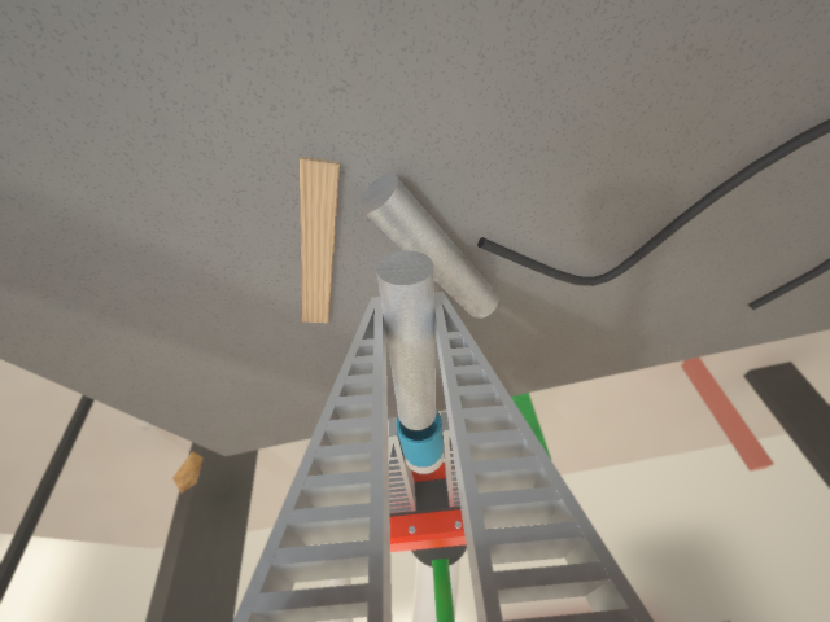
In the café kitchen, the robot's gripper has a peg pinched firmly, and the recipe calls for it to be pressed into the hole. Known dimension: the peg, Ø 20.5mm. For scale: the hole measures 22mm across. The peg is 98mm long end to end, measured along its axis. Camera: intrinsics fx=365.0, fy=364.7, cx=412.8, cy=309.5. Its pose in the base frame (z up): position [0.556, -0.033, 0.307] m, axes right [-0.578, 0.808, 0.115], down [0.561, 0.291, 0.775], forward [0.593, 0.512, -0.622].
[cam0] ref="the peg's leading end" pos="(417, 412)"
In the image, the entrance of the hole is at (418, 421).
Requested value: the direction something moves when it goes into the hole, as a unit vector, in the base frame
[0.75, 0.64, 0.14]
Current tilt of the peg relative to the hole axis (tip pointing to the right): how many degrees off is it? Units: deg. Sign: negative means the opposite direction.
-3
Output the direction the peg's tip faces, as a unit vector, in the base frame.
[0.78, 0.61, 0.14]
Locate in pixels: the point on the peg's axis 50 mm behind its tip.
(412, 353)
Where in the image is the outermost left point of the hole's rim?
(399, 425)
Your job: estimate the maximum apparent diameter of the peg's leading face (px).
38 px
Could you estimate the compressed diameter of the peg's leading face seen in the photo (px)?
34 px
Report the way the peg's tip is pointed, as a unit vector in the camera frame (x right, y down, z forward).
[0.05, 0.72, 0.69]
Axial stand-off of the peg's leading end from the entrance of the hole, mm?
9.2 mm
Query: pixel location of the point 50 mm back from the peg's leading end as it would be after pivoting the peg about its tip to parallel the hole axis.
(406, 353)
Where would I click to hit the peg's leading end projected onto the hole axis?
(417, 413)
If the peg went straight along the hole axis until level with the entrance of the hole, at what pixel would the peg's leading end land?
(418, 421)
